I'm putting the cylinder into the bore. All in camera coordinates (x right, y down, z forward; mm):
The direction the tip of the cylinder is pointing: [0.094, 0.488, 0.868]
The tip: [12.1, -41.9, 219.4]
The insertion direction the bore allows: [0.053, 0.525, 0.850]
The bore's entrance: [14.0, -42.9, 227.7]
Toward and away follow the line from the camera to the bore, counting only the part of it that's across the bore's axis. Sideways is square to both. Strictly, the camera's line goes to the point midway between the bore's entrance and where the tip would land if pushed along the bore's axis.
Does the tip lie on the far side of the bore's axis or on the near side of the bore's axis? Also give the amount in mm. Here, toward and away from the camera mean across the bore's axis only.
5.2 mm to the near side
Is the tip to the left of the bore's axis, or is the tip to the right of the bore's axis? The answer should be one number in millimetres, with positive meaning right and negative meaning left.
-1.4
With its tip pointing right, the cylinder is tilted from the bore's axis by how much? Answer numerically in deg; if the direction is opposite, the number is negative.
2
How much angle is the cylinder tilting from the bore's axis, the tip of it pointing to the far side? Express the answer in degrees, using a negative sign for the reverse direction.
2
